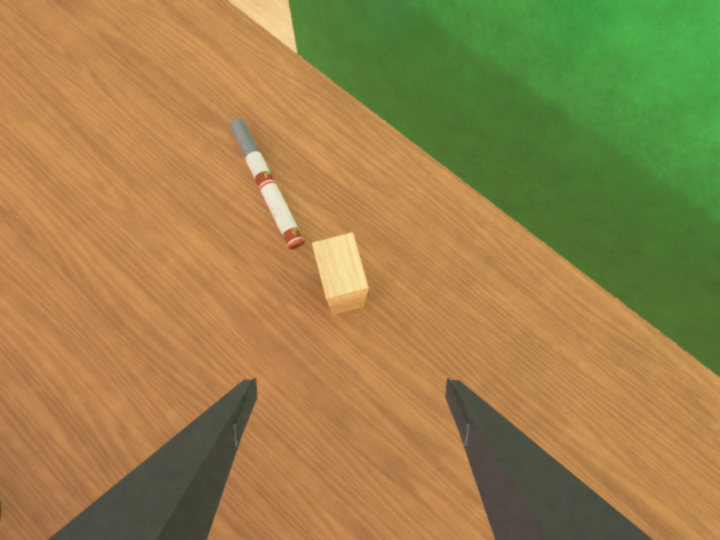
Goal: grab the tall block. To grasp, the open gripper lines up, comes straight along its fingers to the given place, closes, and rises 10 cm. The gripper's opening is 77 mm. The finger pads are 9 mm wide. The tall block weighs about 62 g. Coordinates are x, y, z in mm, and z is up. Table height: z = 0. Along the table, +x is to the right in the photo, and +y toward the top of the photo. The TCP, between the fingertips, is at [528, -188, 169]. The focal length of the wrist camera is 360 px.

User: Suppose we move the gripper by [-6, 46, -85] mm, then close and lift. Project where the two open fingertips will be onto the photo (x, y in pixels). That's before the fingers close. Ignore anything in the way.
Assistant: [284, 305] and [399, 306]

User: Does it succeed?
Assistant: No.
